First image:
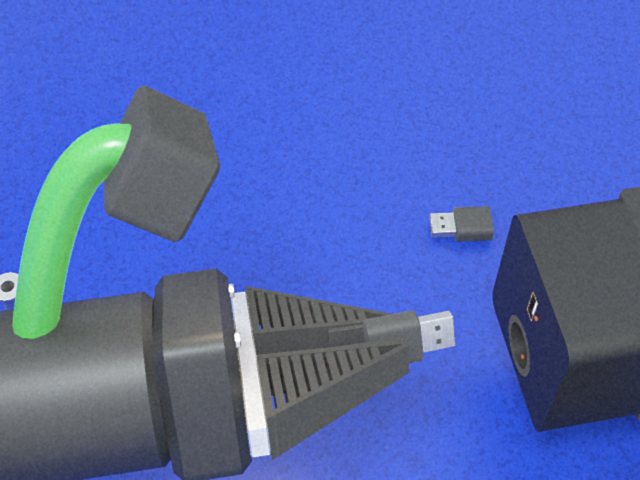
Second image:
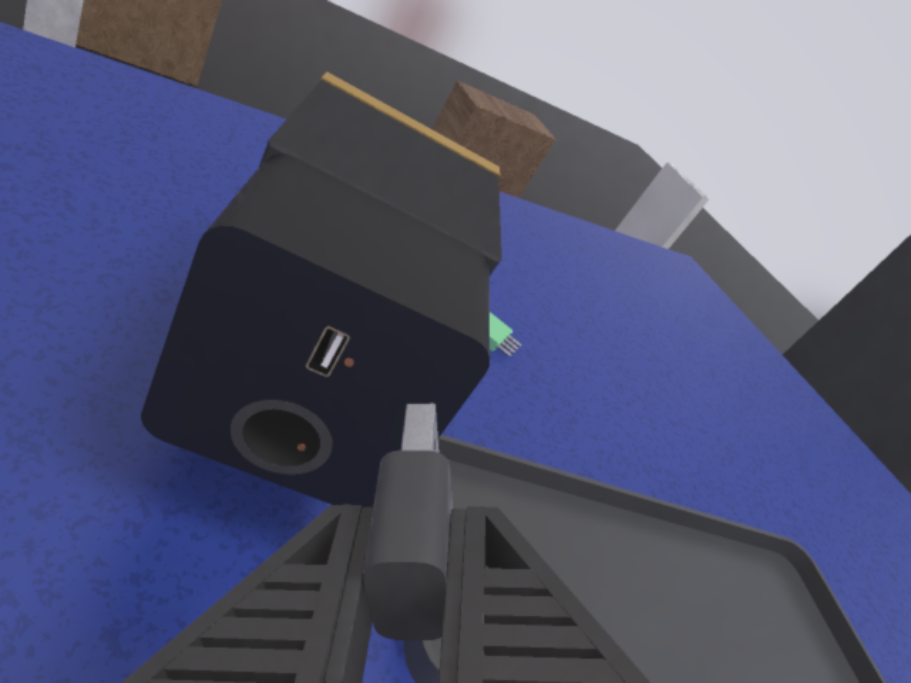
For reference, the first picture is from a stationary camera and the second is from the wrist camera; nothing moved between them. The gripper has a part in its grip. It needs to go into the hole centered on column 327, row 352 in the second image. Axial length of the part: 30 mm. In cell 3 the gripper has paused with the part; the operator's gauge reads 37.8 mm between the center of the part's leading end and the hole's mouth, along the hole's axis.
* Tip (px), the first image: [452, 328]
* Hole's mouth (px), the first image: [532, 306]
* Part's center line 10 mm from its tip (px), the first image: [424, 334]
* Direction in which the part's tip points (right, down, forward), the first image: [0.98, -0.19, 0.10]
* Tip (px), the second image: [423, 430]
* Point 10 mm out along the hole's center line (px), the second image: [317, 380]
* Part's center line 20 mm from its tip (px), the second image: [414, 535]
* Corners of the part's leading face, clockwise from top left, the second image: [406, 402], [435, 402], [439, 455], [412, 456]
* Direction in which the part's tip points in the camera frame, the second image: [0.02, -0.60, 0.80]
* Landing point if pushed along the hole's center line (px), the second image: [438, 306]
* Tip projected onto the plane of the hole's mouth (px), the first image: [557, 310]

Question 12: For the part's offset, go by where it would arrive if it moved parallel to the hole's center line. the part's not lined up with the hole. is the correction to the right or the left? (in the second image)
to the left

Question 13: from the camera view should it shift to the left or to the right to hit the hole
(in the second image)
to the left

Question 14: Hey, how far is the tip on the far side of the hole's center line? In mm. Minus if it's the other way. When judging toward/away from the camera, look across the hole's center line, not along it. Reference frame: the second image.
-19

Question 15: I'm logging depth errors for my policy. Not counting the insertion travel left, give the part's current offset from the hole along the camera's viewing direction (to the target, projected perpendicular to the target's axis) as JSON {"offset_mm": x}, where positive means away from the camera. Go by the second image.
{"offset_mm": -19}

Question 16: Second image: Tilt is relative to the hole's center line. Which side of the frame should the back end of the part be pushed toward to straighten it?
Left

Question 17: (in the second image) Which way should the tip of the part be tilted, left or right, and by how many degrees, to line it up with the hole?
Right, 1.5 degrees

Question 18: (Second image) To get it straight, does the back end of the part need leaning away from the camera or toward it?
Toward the camera

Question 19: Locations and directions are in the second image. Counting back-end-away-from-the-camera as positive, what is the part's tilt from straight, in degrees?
1.6 degrees

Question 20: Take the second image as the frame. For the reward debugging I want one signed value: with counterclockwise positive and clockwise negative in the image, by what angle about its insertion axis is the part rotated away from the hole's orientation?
30.5°

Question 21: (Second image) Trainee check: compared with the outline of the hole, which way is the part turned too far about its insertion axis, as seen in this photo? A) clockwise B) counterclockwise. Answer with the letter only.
B
